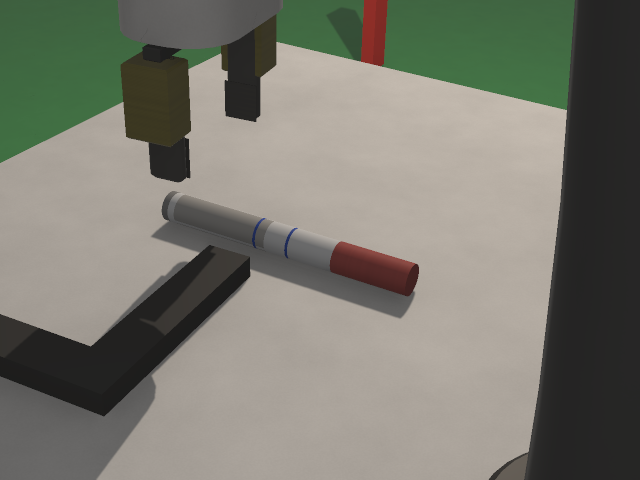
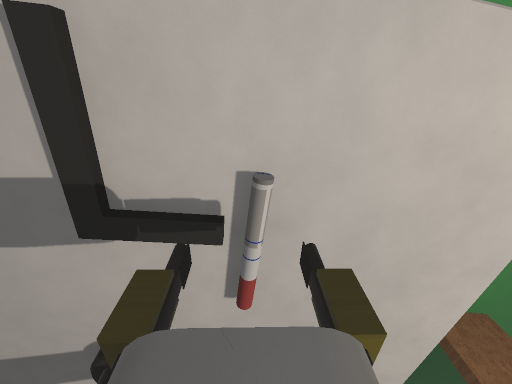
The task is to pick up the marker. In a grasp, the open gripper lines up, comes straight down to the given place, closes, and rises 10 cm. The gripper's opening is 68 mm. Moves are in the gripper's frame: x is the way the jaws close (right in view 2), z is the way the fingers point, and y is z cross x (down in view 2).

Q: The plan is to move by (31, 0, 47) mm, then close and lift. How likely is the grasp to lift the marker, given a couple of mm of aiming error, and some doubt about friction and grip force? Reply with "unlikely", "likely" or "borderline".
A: borderline
